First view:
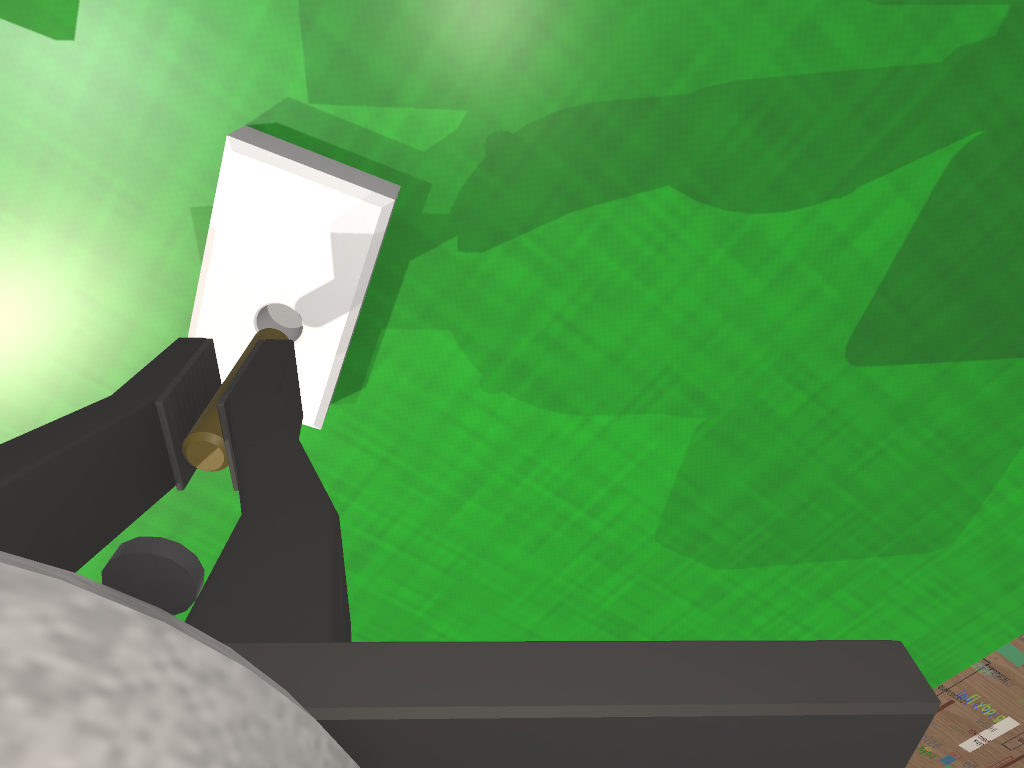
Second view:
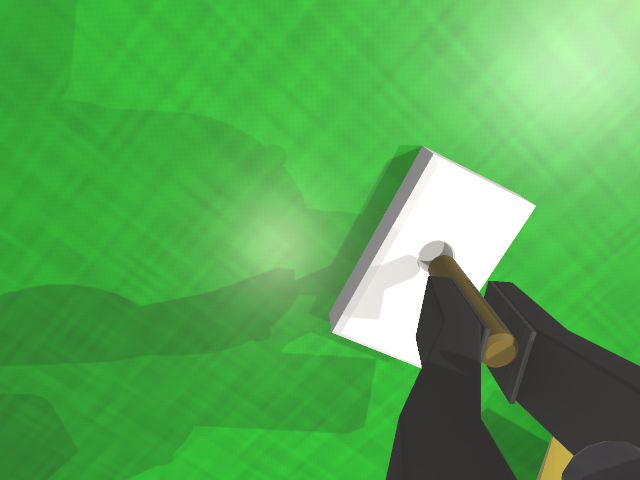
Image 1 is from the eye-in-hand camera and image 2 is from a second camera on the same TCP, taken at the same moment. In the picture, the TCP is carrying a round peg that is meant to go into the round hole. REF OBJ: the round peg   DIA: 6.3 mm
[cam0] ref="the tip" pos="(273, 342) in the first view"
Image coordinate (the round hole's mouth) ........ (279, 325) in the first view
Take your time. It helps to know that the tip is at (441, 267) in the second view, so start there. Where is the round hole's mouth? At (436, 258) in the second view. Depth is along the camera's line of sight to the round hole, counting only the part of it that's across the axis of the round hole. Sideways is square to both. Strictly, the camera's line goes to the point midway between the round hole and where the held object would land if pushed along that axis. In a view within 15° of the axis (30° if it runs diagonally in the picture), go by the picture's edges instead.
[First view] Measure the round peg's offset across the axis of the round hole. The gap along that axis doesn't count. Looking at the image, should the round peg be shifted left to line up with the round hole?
Yes
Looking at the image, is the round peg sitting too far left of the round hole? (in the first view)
No
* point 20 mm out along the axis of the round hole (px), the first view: (245, 380)
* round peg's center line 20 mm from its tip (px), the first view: (236, 403)
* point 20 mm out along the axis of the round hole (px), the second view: (464, 299)
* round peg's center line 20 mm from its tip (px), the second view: (472, 312)
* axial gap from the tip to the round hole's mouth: 6.1 mm
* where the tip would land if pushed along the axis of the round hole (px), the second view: (434, 255)
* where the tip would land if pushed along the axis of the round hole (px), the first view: (282, 327)
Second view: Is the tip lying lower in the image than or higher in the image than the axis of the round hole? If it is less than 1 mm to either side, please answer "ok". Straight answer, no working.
ok
